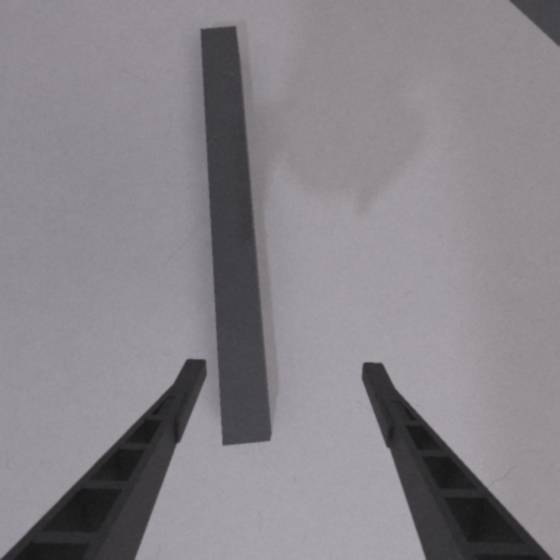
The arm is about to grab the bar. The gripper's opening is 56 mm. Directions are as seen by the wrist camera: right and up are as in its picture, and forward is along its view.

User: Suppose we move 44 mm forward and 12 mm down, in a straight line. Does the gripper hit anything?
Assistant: No

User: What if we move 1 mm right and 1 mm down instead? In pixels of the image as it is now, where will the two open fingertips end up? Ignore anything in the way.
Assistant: (208, 370) and (363, 373)

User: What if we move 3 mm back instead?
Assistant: (205, 369) and (363, 372)

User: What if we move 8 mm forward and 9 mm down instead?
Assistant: (210, 386) and (357, 389)

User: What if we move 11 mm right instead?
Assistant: (236, 367) and (390, 370)
